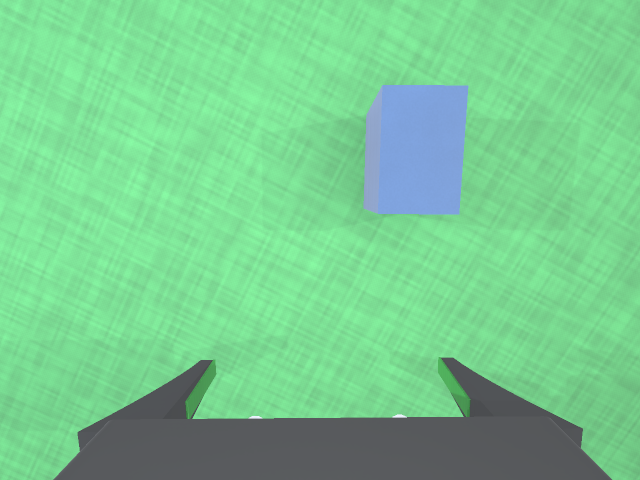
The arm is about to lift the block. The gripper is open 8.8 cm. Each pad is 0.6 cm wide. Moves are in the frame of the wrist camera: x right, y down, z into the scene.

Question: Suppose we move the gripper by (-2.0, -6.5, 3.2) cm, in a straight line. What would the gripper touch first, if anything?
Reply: The block

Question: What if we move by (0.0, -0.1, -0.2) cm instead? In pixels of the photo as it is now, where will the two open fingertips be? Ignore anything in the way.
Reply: (214, 366) and (439, 364)

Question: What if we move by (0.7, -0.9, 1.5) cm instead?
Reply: (243, 333) and (442, 331)

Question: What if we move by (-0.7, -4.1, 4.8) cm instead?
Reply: (231, 256) and (393, 254)

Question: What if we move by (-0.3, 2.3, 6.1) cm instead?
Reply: (244, 364) and (394, 363)

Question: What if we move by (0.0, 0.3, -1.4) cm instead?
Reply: (203, 391) and (452, 389)

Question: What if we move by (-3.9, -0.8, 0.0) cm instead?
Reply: (119, 347) and (340, 345)

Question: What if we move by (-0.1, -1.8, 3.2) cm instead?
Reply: (234, 305) and (411, 302)
